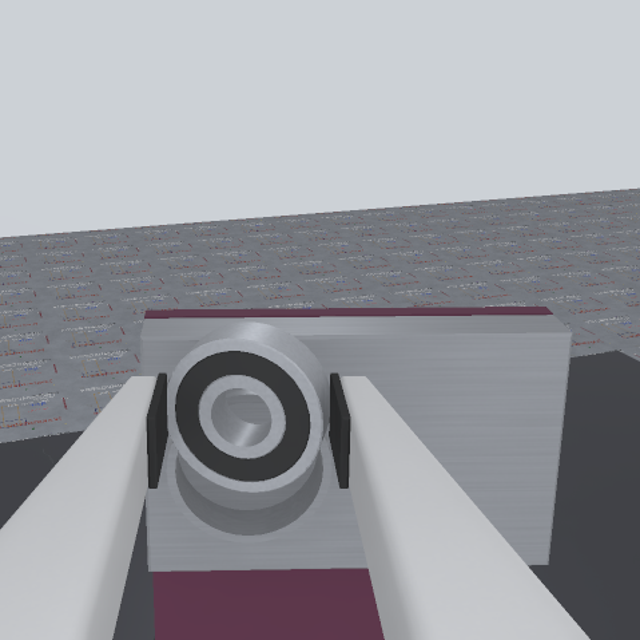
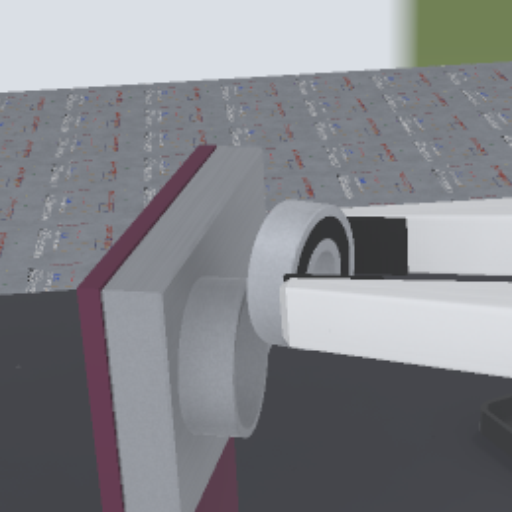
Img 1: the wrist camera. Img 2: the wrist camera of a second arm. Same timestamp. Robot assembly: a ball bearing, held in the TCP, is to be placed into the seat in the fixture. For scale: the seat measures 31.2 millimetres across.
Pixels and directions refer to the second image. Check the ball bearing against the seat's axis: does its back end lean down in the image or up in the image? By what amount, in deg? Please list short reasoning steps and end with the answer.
Leading end at [283, 272]
10 mm back along its center line: [325, 278]
If it were straight, that would be at [329, 274]
The difference has a component of 5.1 px down in the image
At about 4.79 px/mm, that's 5.1 / 4.79 = 1.1 mm
Its back end leans asin(1.1 / 10) = 6° that way, so its leading end points up in the image
=> down, 6°
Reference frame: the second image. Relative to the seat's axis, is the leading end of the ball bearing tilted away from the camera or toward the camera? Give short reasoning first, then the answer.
If it were straight, the ball bearing would be seen about 79° from end-on
It's seen about 63° from end-on
Its back end leans 79 - 63 = 16° toward the camera, so its leading end points away from the camera
=> away
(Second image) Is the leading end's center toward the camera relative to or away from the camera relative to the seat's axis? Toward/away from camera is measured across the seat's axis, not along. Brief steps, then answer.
The second image: leading end at [283, 272], seat at [251, 358]
The first image: leading end at [254, 396], seat at [249, 470]
Let g be the gap along the axis, d the offset away from the second image's camera, and s the offset downward in the second image
s ≈ -18.8 mm
In the second image it looks 5.5 mm out along the axis: 0.98 g + 0.22 d + 0.01 s = 5.5
In the first image it looks 1.7 mm across the axis (right is positive): 0.88 d - 0.47 s = 1.7
Solving: g = 7.6 mm, d = -8.1 mm
=> toward
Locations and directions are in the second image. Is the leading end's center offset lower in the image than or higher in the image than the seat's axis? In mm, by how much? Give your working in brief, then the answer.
Leading end at [283, 272], seat at [251, 358]
Gap along the axis ≈ 7.6 mm
Pushed straight in, it lands at [248, 270]
Its miss has a component of 87.2 px up in the image
Scale that way ≈ 4.63 px/mm
Offset = 87.2 / 4.63 = 18.8 mm
=> higher, 18.8 mm
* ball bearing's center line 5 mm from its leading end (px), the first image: [247, 407]
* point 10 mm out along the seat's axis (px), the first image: [250, 496]
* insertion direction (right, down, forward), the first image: [-0.03, -0.25, 0.97]
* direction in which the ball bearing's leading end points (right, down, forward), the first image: [0.26, -0.23, 0.94]
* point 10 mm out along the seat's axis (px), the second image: [296, 360]
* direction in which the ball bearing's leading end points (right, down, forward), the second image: [-0.88, -0.16, 0.45]
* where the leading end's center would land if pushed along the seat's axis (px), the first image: [253, 380]
